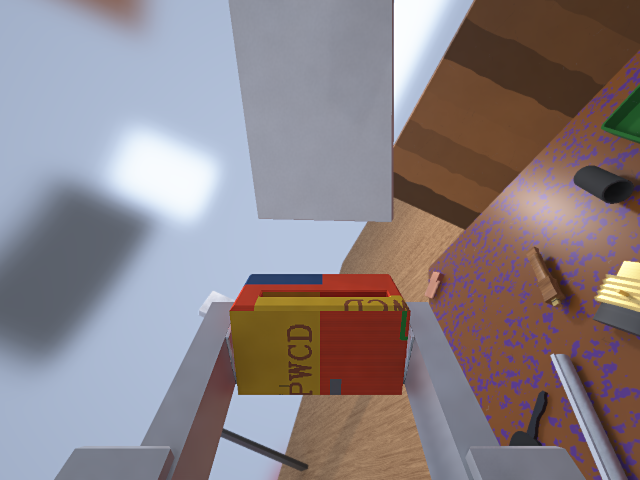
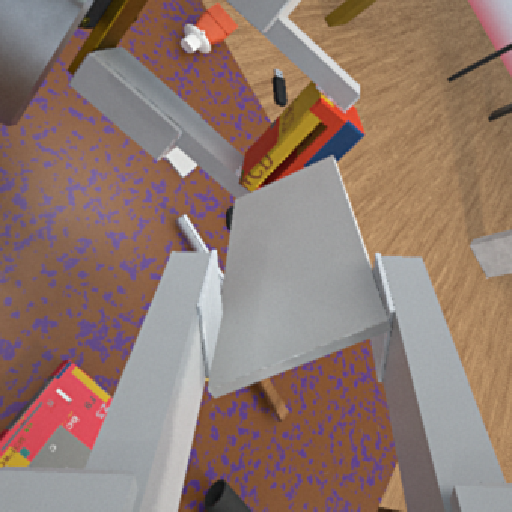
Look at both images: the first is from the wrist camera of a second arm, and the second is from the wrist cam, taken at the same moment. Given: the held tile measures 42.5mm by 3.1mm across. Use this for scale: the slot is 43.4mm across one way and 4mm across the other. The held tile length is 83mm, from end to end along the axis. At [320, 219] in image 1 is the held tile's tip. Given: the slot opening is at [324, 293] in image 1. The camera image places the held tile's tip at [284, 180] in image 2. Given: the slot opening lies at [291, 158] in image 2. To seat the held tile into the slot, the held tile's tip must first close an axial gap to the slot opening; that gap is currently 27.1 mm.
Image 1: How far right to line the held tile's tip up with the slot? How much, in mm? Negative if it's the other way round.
+1.4
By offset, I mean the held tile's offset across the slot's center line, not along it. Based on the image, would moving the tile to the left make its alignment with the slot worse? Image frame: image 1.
Yes
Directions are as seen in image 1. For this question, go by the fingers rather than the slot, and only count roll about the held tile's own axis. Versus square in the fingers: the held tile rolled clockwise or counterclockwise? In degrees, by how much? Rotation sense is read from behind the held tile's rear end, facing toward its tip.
counterclockwise, 27°
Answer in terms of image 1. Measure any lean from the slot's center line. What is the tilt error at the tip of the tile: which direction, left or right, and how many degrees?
Right, 4°
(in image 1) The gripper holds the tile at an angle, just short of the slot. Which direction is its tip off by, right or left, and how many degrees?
Right, 4 degrees
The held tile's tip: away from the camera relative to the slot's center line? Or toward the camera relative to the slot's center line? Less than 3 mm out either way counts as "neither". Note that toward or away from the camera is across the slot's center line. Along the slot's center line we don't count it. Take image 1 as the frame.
toward
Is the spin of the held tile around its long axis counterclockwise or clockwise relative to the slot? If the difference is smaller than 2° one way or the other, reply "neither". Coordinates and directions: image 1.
clockwise
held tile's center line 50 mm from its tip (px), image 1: [306, 23]
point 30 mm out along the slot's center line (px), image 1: [325, 206]
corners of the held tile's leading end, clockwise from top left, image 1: [258, 219], [263, 216], [393, 219], [391, 222]
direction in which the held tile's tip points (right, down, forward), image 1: [0.07, 0.95, 0.29]
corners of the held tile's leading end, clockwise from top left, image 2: [235, 199], [332, 154], [335, 161], [239, 205]
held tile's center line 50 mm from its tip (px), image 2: [290, 261]
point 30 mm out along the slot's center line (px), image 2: [290, 193]
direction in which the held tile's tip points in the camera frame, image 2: [-0.04, -0.40, 0.92]
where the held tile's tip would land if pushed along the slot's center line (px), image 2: [285, 150]
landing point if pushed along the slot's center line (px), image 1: [320, 299]
